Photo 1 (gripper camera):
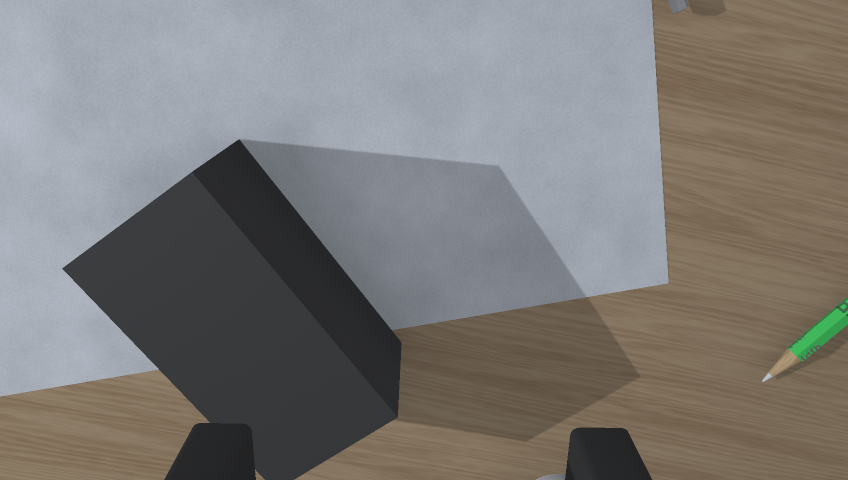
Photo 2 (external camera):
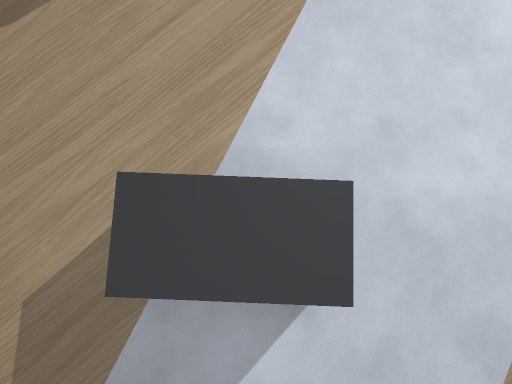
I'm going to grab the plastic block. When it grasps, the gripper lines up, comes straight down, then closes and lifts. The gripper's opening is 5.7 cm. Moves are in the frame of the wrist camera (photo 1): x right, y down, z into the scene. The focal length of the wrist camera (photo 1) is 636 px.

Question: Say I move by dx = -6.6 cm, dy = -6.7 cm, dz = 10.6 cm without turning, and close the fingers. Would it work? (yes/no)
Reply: no

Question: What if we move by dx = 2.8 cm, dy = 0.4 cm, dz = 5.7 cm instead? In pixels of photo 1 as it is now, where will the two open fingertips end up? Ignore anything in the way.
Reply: [414, 409] and [622, 411]
